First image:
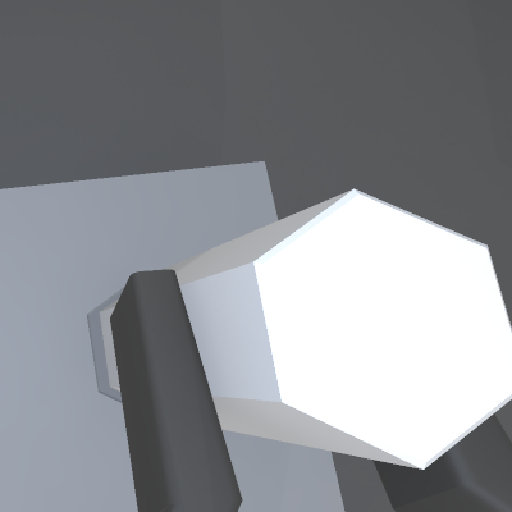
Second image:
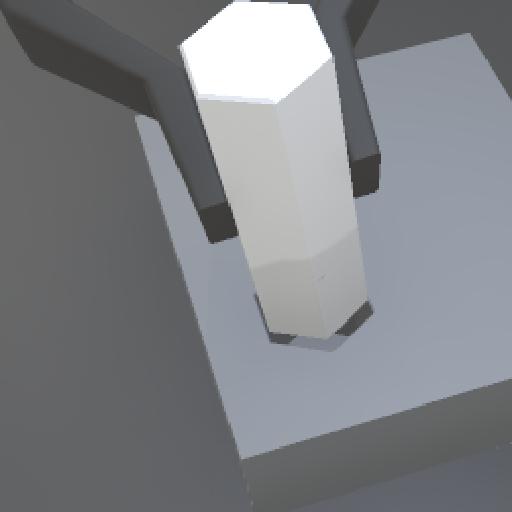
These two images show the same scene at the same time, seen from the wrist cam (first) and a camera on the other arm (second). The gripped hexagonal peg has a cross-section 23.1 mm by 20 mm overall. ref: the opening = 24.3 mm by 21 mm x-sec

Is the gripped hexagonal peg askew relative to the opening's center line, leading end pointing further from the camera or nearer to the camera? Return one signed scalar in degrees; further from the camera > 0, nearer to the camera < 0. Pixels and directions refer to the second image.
+1

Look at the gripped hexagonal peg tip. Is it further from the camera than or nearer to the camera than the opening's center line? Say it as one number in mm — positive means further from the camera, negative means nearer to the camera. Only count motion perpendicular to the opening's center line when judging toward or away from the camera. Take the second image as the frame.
-0.4

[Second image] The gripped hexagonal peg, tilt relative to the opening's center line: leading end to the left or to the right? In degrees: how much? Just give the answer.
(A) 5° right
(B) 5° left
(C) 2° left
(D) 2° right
A

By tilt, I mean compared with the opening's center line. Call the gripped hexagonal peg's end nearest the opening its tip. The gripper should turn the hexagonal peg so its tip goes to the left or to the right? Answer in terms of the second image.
So the tip goes to the left.

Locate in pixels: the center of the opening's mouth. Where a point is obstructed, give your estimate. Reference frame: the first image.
[159, 346]

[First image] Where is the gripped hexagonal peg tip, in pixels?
[166, 344]

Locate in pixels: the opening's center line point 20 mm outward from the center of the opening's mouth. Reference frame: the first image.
[193, 344]

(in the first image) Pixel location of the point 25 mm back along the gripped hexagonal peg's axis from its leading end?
[230, 338]

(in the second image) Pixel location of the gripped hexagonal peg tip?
[311, 294]

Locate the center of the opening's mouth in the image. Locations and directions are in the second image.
[313, 303]

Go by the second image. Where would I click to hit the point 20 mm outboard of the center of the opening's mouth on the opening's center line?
[306, 233]

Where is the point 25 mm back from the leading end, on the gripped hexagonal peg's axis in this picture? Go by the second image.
[290, 206]

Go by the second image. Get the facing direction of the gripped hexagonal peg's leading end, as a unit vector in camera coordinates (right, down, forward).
[0.11, 0.46, 0.88]

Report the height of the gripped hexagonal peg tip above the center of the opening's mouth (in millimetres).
3.2 mm

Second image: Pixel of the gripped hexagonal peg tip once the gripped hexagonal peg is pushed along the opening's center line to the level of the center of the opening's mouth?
[312, 304]

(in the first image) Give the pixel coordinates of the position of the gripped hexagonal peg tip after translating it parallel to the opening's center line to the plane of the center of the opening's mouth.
[161, 344]
